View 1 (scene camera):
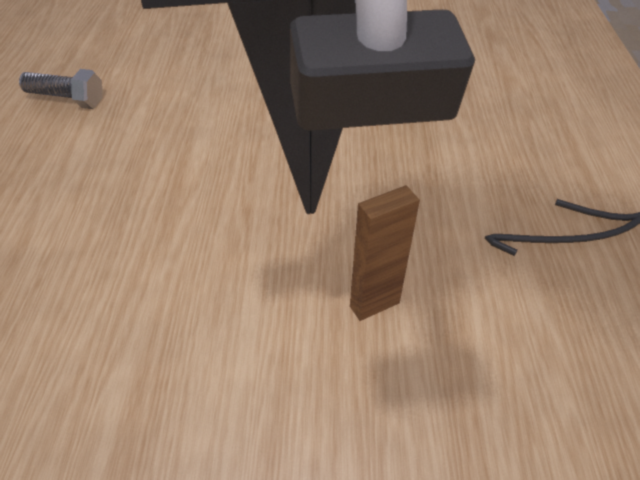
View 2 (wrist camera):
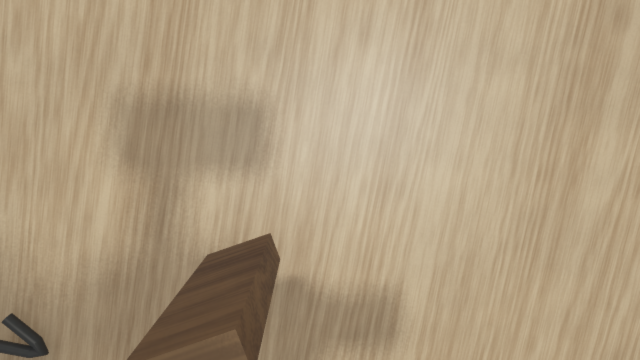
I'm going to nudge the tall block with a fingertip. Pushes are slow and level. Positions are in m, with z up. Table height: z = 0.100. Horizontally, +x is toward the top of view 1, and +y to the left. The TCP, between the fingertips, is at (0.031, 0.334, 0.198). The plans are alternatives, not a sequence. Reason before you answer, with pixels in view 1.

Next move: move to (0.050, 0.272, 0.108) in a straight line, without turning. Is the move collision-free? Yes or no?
Path of the gripper's tip: (310, 211) to (401, 283)
Height above the table: 0.098 m to 0.008 m
After 0.031 m, a finger hits the tall block at (358, 203).
Answer: No

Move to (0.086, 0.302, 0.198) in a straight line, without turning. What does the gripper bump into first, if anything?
Path of the gripper's tip: (310, 211) to (363, 147)
Height above the table: 0.098 m to 0.098 m
Nothing is in the way.
Answer: Nothing
